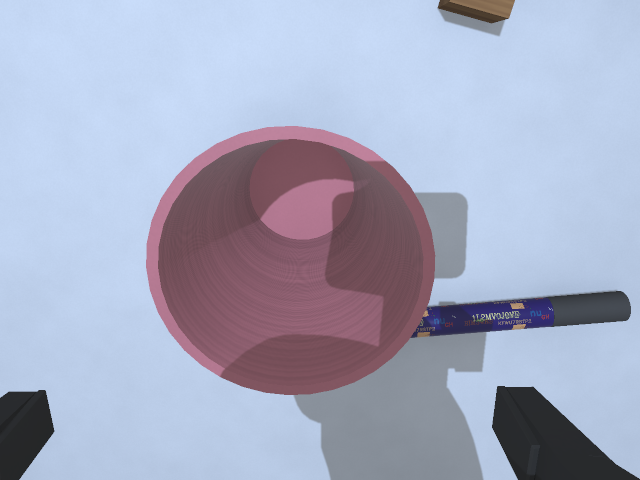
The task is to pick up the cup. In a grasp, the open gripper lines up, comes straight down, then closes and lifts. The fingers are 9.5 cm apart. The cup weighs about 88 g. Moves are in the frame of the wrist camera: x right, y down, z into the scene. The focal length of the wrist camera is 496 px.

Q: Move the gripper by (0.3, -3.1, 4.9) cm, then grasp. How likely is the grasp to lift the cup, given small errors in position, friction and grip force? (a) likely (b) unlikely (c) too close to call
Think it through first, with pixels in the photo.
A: Open fingertips: (143, 257) and (447, 254)
Their height above the table: 10.4 cm
Way in: clear.
The fingers overlap it by 0.9 cm from their tips.
Width at the pads: 8.3 cm
Once gripped, the pads press on it head-on.
Weight: about 88 g
Center of mass: (298, 217), 0.2 cm horizontally from the middle of where it's gripped
The pads can hold that.
Answer: a

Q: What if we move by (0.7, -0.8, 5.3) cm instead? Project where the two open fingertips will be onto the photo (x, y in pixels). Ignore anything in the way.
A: (162, 327) and (457, 325)

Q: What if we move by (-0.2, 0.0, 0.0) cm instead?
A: (40, 410) and (483, 406)

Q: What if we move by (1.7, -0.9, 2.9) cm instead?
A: (170, 342) and (517, 339)
